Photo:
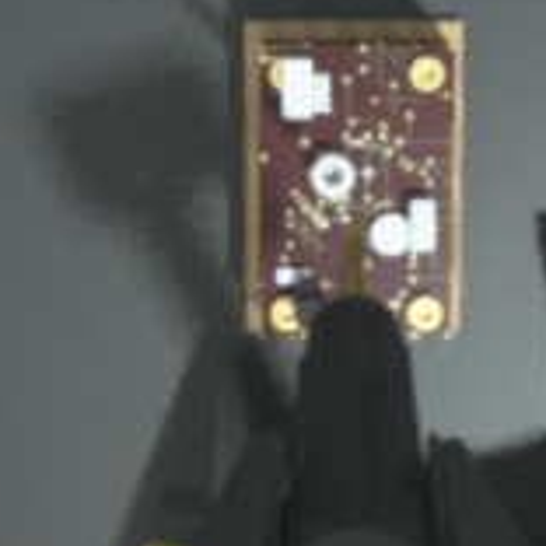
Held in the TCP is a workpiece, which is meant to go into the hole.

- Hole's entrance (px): (332, 176)
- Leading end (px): (353, 229)
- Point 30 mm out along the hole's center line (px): (335, 206)

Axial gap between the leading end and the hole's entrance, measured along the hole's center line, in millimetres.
Hard to tell when looking along the axis: probably 19 to 47 mm. A side view would help.
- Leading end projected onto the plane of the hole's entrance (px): (349, 204)

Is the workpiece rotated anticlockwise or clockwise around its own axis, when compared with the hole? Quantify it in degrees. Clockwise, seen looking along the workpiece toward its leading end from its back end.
Hard to tell from this view: somewhere between 17 deg clockwise and 27 deg anticlockwise. A closer look or another angle would help.

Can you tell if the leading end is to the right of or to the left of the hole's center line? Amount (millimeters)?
Right, 3.2 mm

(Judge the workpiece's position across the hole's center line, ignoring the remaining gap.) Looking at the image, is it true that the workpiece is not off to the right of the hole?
No

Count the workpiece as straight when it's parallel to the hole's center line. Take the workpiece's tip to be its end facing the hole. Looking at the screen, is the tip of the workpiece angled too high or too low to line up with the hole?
Too high

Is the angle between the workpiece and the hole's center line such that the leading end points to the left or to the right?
Right

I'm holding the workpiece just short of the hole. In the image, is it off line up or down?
down

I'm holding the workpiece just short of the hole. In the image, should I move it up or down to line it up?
up
